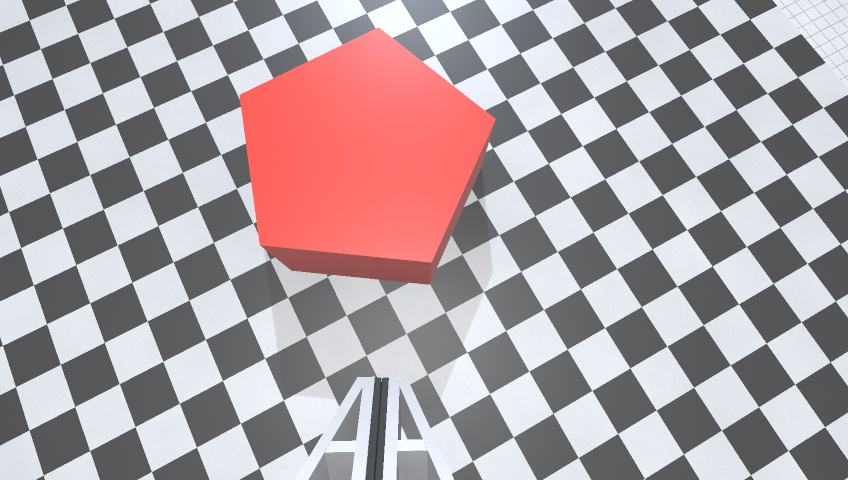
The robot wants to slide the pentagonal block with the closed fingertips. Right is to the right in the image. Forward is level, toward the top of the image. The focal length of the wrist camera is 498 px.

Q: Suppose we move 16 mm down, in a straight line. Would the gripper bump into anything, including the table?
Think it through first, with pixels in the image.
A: Path of the gripper's tip: [383, 395] to [387, 393]
Height above the table: 30 mm to 14 mm
Nothing is in the way.
Answer: No

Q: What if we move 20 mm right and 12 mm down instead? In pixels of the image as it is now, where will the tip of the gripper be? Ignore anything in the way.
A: [456, 393]

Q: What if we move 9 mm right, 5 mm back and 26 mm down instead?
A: [417, 408]

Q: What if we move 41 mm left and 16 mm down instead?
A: [246, 393]

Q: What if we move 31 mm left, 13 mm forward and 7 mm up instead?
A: [261, 343]
